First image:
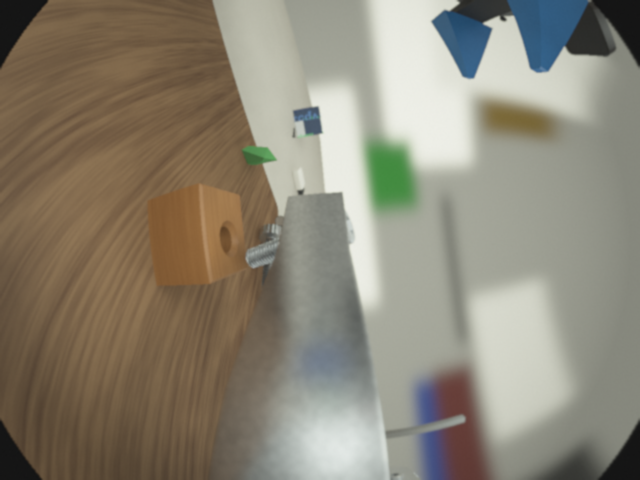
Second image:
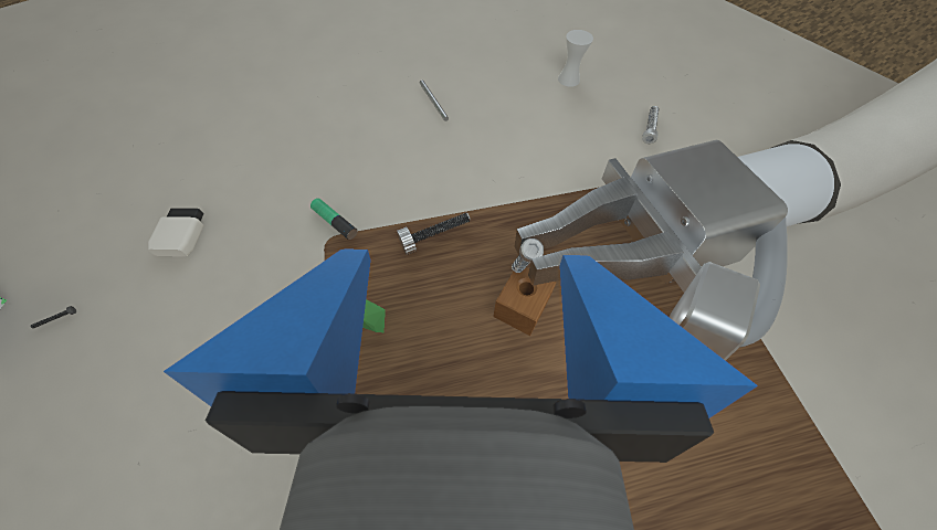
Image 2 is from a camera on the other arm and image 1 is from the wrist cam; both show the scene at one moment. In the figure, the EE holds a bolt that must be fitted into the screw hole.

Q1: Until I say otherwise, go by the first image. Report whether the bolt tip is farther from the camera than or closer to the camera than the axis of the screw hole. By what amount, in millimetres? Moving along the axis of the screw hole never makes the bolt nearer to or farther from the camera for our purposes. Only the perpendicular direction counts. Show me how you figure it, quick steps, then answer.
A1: The first image: tip at (251, 258), screw hole at (229, 238)
The second image: tip at (517, 267), screw hole at (526, 287)
Let g be the gap along the axis, d the offset away from the first image's camera, and s the offset downward in the first image
s ≈ 8.4 mm
In the first image it looks 7.6 mm out along the axis: 0.86 g + 0.5 d - 0.03 s = 7.6
In the second image it looks -9.2 mm across the axis (right is positive): -0.98 d + 0.21 s = -9.2
Solving: g = 2.6 mm, d = 11.2 mm
Answer: Farther, 11.2 mm
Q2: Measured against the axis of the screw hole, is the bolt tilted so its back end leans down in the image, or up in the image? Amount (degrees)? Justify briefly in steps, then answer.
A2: Tip at (251, 258)
30 mm back along its center line: (318, 235)
If it were straight, that would be at (325, 250)
The difference has a component of 16.2 px up in the image
At about 2.81 px/mm, that's 16.2 / 2.81 = 5.8 mm
Its back end leans asin(5.8 / 30) = 11° that way, so its tip points down in the image
Answer: Up, 11°
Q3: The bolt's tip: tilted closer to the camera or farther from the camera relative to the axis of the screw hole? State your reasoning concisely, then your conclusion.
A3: If it were straight, the bolt would be seen about 65° from end-on
It's seen about 53° from end-on
Its back end leans 65 - 53 = 12° closer to the camera, so its tip points farther from the camera
Answer: Farther
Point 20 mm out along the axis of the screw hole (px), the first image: (281, 231)
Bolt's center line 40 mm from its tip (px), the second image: (532, 249)
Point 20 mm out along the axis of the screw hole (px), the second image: (531, 271)
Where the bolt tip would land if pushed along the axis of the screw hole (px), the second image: (517, 269)
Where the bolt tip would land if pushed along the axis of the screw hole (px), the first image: (245, 259)
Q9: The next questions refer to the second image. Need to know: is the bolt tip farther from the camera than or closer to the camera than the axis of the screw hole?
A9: Farther
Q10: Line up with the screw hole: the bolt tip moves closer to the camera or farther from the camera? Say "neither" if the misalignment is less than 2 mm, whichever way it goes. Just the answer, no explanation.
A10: Closer
